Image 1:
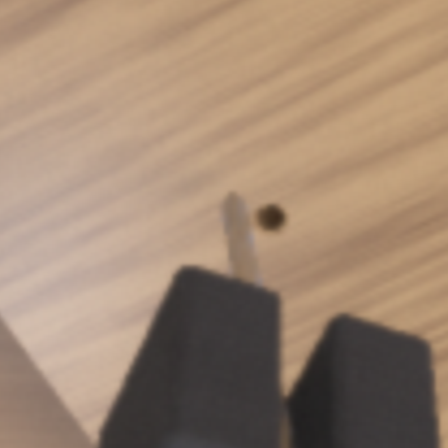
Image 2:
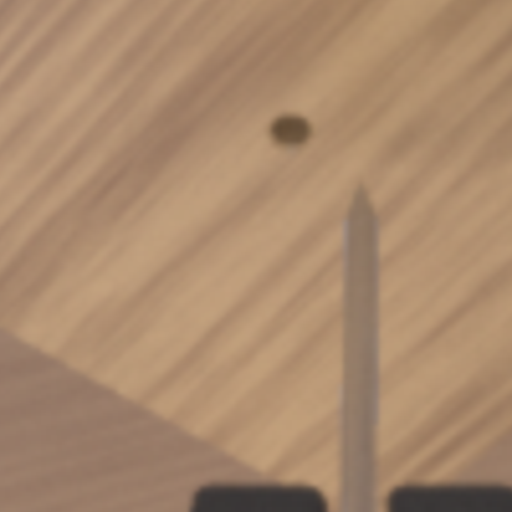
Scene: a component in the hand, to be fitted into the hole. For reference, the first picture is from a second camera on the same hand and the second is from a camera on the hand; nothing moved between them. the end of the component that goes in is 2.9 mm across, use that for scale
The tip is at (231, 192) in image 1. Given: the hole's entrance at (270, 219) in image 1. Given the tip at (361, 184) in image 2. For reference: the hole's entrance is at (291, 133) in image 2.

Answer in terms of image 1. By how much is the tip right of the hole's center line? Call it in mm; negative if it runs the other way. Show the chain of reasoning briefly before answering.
Tip at (231, 192), hole at (270, 219)
Gap along the axis ≈ 3.0 mm
Pushed straight in, it lands at (231, 179)
Its miss has a component of 38.1 px left
Scale that way ≈ 9.05 px/mm
Offset = 38.1 / 9.05 = 4.2 mm
Answer: -4.2

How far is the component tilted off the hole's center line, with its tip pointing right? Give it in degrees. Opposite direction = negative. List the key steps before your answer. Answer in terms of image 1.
Tip at (231, 192)
20 mm back along its center line: (245, 271)
If it were straight, that would be at (232, 293)
The difference has a component of 14.1 px right
At about 10.13 px/mm, that's 14.1 / 10.13 = 1.4 mm
Its back end leans asin(1.4 / 20) = 4° that way, so its tip points left
Answer: -4

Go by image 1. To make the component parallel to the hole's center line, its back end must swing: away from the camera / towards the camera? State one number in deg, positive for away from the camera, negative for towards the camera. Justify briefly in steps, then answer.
If it were straight, the component would be seen about 30° from end-on
It's seen about 23° from end-on
Its back end leans 30 - 23 = 7° towards the camera, so its tip points away from the camera
Answer: 7

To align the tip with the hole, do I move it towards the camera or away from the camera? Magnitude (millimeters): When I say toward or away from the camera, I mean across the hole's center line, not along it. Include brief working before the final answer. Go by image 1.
Image 1: tip at (231, 192), hole at (270, 219)
Image 2: tip at (361, 184), hole at (291, 133)
Let g be the gap along the axis, d the offset away from image 1's camera, and s the offset to the right in image 1
s ≈ -4.2 mm
In image 1 it looks -3.1 mm out along the axis: 0.51 g + 0.86 d + 0.02 s = -3.1
In image 2 it looks 4.2 mm out along the axis: 0.6 g - 0.72 d + 0.35 s = 4.2
Solving: g = 3.1 mm, d = -5.3 mm
Answer: away, 5.3 mm

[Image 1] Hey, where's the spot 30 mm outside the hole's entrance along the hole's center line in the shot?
(277, 378)

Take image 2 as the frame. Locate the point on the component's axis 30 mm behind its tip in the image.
(359, 466)

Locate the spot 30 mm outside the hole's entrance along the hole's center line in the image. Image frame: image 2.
(286, 373)

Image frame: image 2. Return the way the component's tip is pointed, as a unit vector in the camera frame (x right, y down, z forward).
[0.00, -0.79, 0.61]

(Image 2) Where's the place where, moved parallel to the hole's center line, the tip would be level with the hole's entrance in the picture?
(361, 162)
